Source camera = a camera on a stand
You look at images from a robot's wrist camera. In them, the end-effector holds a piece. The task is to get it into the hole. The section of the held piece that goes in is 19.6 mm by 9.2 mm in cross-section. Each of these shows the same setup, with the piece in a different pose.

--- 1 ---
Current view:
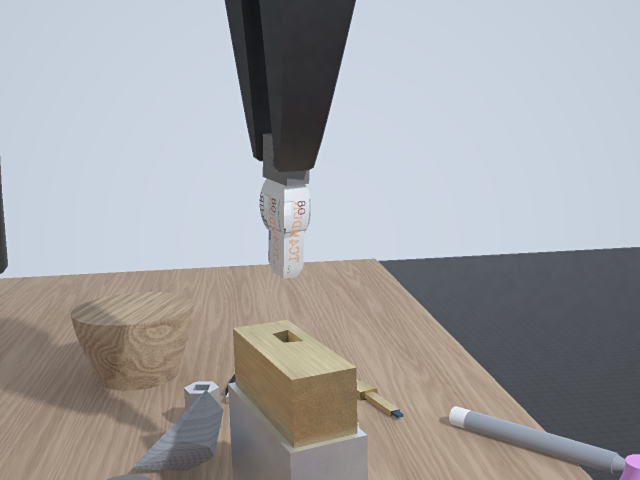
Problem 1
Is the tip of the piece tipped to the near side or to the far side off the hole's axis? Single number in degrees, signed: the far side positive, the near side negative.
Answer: +6

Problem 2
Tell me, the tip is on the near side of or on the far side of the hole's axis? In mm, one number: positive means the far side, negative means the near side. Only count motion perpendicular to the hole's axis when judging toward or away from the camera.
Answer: +1.9

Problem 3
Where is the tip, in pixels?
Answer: (283, 274)

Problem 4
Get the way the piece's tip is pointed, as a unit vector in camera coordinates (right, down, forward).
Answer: [-0.03, 0.96, 0.29]

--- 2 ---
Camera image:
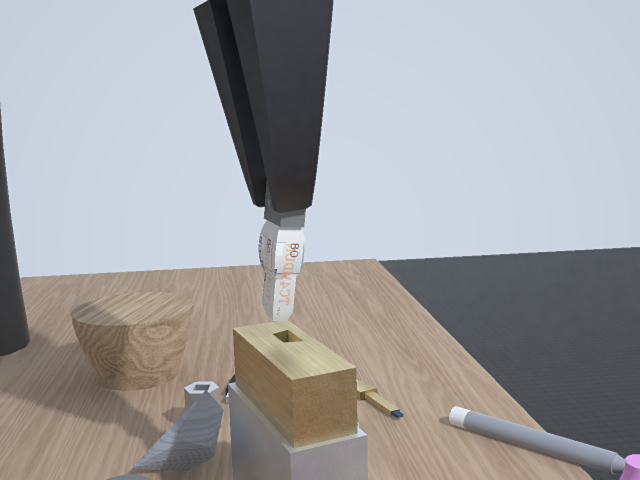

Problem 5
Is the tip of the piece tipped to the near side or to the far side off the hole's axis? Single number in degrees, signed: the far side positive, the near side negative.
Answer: 0

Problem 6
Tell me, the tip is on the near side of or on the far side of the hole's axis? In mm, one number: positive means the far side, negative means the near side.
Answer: -2.3

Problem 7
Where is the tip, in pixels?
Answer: (275, 317)

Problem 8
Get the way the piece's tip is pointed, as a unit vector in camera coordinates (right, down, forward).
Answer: [-0.09, 0.98, 0.17]

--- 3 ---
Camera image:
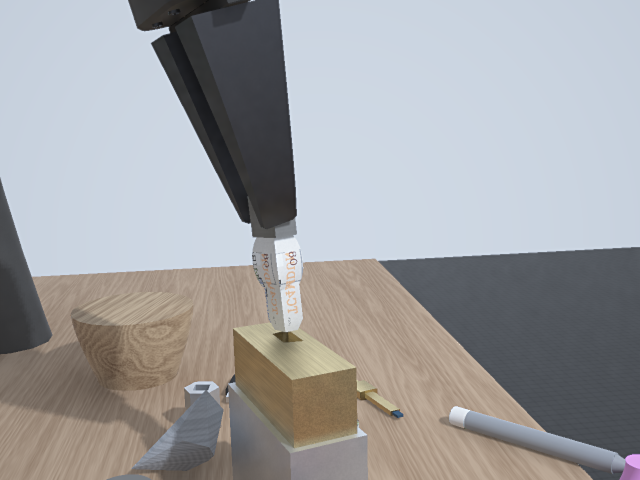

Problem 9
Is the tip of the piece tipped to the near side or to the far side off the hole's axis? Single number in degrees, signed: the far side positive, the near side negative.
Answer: -5

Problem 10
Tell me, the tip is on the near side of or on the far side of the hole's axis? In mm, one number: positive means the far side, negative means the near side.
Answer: +2.0

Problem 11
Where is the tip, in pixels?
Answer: (285, 329)

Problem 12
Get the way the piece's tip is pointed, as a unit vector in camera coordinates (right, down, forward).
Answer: [0.11, 0.99, 0.10]

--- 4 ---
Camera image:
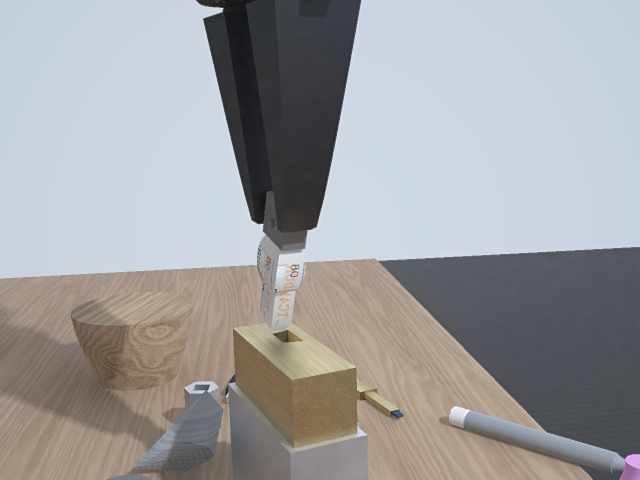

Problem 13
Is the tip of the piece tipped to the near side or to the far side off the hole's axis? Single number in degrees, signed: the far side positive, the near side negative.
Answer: +14

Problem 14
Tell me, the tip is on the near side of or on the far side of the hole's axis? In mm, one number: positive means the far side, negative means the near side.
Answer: +5.7

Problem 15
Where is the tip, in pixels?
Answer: (273, 324)

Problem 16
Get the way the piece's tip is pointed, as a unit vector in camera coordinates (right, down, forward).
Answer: [-0.13, 0.90, 0.41]

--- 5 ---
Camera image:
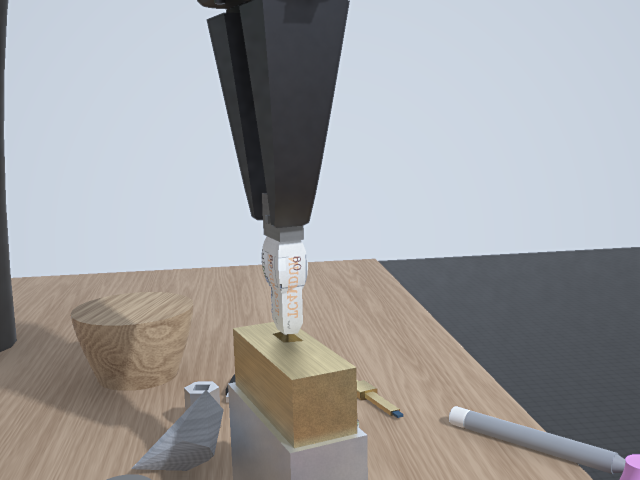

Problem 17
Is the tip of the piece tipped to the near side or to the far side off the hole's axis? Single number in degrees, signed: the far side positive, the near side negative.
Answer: 0

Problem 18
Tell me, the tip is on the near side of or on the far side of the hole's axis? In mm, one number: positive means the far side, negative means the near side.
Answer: 0.0

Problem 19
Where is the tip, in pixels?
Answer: (286, 330)

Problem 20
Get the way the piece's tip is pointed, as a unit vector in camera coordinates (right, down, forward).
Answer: [0.02, 0.98, 0.19]

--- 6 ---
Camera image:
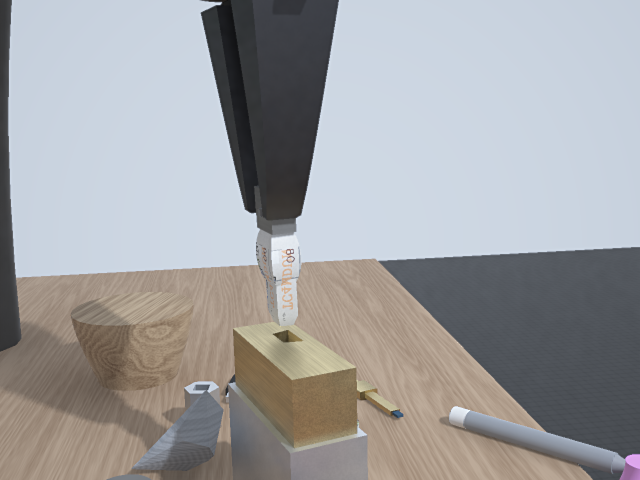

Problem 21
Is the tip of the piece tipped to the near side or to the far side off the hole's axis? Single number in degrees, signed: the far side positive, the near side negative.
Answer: +1

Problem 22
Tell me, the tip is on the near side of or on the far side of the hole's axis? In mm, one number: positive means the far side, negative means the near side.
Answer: +2.3

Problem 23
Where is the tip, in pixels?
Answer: (282, 322)

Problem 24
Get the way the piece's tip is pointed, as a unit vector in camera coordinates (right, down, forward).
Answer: [0.05, 0.98, 0.21]

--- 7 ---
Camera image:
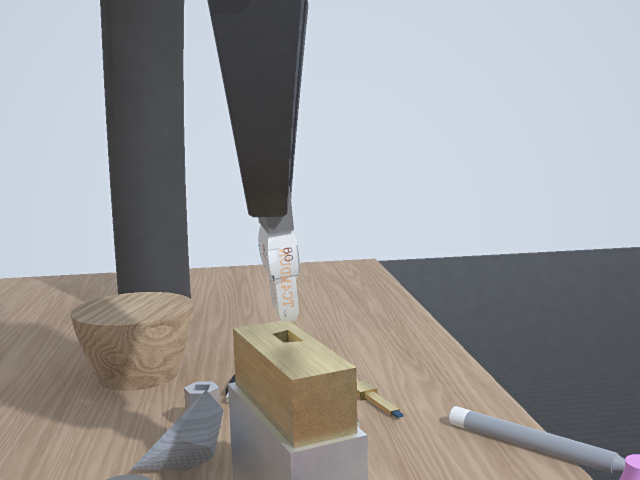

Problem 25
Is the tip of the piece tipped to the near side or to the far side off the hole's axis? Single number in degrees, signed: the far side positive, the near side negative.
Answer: +7

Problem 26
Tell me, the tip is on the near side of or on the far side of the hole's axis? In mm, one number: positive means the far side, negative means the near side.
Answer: 0.0

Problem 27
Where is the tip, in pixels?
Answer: (286, 317)

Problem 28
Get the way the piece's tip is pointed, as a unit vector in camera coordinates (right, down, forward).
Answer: [0.09, 0.95, 0.31]

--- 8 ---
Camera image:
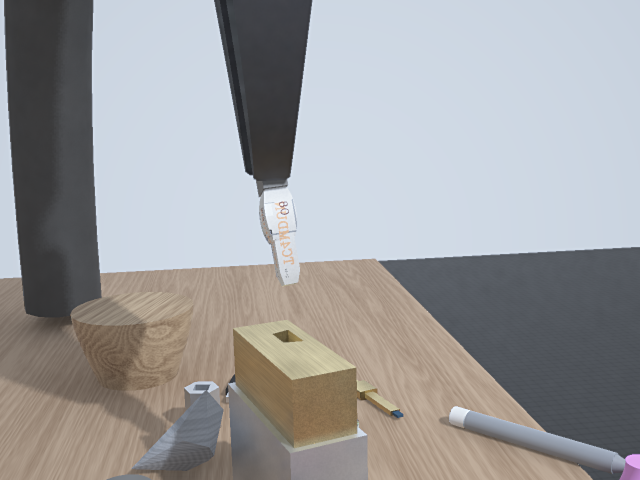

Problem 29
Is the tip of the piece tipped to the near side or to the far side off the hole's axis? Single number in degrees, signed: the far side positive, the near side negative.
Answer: -17

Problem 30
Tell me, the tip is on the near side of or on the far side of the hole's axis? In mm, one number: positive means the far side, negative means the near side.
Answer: +0.7

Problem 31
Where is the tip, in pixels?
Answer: (289, 284)

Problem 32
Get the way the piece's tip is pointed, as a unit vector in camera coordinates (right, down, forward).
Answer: [0.18, 0.98, -0.10]
